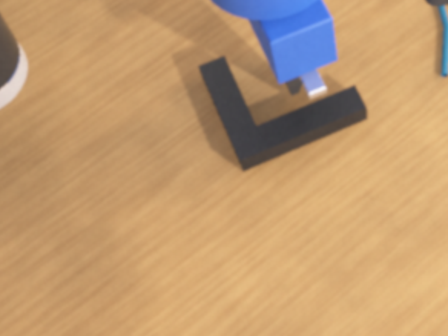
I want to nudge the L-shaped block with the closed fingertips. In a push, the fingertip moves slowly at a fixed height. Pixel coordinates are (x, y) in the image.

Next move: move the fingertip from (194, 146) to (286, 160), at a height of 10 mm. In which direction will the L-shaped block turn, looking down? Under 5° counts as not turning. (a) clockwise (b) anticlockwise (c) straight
b
